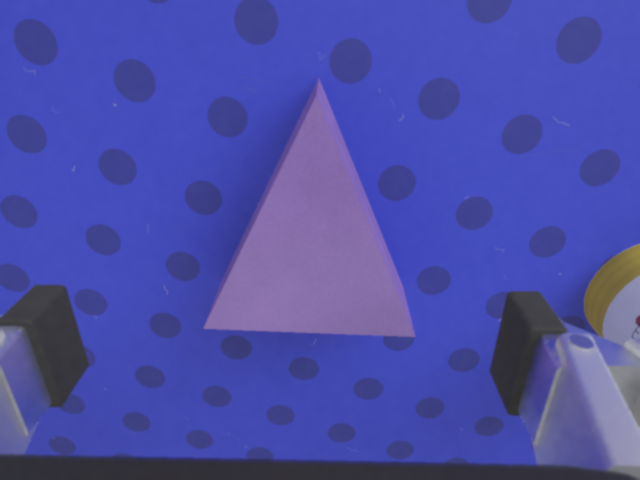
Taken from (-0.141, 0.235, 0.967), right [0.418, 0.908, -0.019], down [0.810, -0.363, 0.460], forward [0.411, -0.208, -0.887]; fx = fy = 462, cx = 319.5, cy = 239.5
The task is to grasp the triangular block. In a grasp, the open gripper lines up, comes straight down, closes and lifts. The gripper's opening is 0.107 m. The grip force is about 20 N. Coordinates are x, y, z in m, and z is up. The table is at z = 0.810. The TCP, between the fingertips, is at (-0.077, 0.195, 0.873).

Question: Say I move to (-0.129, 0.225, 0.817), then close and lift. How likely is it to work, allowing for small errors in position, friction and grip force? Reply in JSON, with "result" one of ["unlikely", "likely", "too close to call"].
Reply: {"result": "too close to call"}

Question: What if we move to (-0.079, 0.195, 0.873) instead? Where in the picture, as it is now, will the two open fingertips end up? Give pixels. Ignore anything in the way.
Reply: (74, 321) and (494, 327)

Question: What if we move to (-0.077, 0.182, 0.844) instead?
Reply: (90, 283) and (427, 288)
